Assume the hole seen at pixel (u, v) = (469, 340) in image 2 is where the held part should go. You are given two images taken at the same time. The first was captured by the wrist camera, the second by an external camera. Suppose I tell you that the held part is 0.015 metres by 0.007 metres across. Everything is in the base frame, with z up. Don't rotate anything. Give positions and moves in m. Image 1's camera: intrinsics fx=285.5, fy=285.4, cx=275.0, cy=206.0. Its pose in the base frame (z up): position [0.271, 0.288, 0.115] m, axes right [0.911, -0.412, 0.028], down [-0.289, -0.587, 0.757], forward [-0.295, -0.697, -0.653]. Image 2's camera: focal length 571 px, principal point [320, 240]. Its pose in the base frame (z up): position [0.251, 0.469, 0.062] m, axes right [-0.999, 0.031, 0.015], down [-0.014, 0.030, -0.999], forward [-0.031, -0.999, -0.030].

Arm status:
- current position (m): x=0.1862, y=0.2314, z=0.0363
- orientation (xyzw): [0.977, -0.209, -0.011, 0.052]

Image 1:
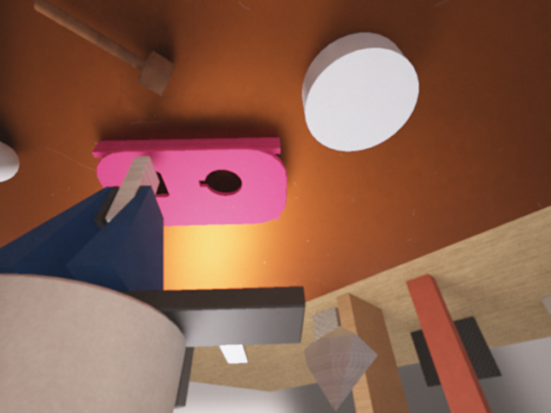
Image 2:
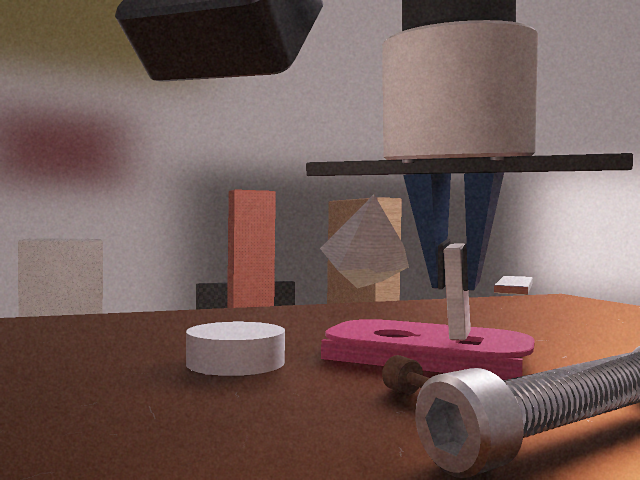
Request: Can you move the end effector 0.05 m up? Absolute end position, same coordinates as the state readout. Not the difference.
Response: x=0.1862, y=0.2314, z=0.0863
